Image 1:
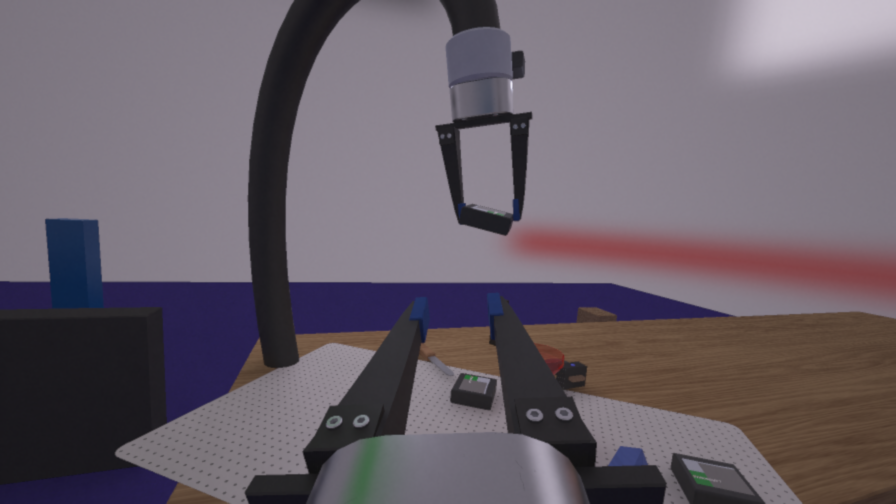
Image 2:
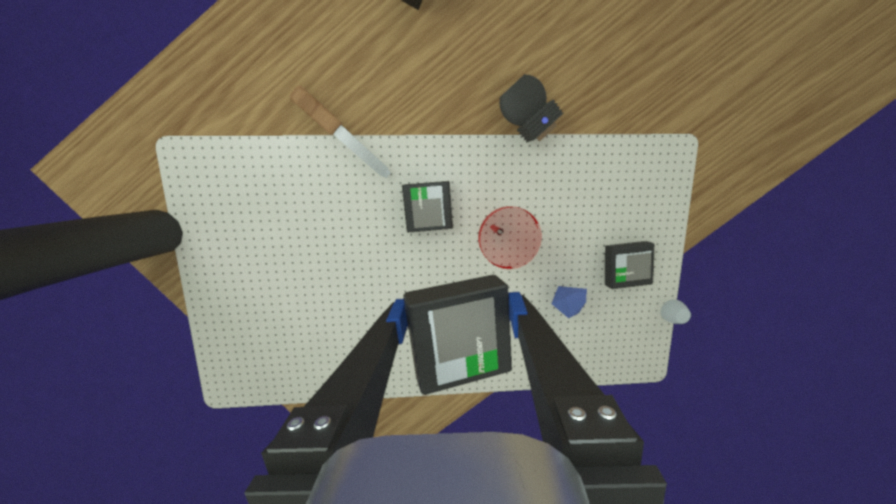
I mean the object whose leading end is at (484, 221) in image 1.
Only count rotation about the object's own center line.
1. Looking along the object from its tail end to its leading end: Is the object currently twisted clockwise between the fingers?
no
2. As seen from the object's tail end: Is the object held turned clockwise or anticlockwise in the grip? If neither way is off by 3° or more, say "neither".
anticlockwise
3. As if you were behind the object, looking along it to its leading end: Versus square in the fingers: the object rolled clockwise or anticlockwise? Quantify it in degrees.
18° anticlockwise
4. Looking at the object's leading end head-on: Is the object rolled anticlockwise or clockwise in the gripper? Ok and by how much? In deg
18° clockwise
